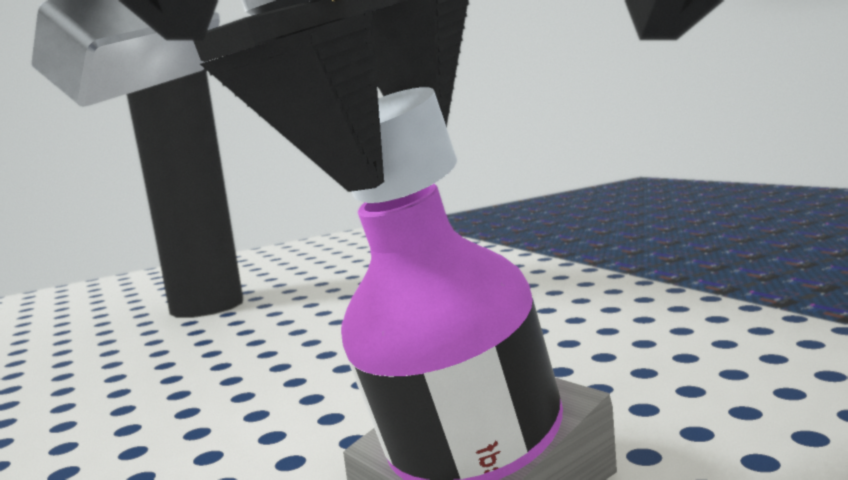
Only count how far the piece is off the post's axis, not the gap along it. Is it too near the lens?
Yes

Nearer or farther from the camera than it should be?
nearer

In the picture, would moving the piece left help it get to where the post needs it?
Yes

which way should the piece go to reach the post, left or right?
left

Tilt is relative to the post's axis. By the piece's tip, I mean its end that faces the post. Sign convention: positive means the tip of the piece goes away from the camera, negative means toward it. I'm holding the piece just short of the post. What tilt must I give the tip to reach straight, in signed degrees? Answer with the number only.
-3

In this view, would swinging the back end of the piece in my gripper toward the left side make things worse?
Yes
